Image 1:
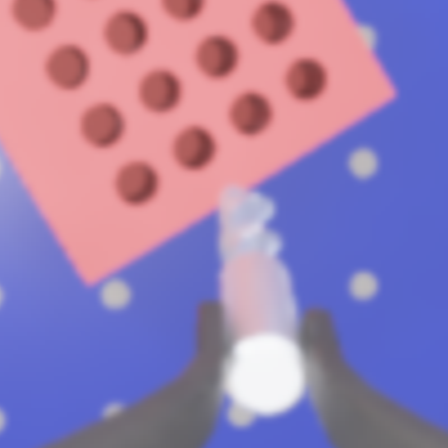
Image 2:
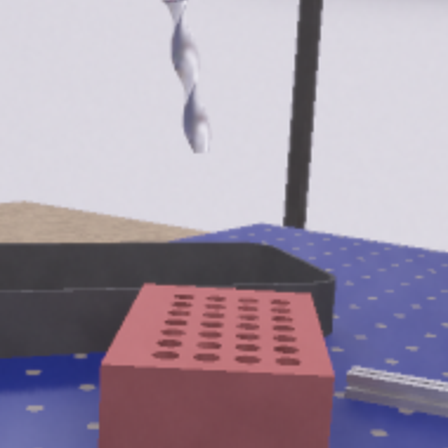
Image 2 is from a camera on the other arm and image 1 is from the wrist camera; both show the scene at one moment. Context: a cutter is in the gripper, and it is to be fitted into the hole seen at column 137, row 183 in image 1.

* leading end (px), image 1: (245, 203)
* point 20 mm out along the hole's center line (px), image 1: (151, 191)
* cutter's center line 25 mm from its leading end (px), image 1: (250, 245)
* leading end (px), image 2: (201, 152)
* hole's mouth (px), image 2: (166, 355)
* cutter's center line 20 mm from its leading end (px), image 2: (189, 84)
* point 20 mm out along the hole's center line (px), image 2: (168, 293)
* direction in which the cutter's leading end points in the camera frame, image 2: [0.13, 0.96, 0.23]
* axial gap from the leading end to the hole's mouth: 64.2 mm
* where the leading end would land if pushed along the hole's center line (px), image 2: (190, 359)
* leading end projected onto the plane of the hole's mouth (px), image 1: (179, 175)

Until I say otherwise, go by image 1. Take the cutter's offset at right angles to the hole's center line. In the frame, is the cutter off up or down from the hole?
up

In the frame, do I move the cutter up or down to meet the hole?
down

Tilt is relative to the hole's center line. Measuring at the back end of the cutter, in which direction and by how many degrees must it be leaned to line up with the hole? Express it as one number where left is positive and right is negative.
-10°

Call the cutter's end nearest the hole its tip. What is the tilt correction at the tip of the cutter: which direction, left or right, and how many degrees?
Left, 10°

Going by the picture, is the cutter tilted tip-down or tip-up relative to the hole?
tip-up

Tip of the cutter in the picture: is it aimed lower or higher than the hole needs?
higher
